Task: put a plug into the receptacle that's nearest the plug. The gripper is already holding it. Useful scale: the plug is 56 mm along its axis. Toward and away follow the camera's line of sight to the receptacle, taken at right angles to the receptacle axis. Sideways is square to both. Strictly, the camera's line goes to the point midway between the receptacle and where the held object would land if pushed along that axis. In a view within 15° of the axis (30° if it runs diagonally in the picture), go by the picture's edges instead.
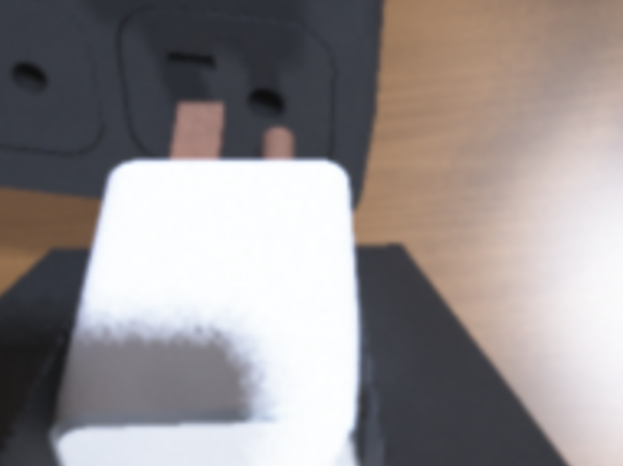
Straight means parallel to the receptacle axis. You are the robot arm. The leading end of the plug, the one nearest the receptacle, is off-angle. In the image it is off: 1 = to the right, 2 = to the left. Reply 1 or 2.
2
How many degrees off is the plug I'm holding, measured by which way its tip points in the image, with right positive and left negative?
-10°
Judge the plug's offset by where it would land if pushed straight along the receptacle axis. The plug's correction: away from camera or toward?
Toward the camera.
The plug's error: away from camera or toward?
Away from the camera.
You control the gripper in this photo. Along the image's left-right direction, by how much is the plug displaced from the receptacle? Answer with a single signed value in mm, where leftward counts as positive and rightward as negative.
-3.7 mm
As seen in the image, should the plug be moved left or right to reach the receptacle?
Left
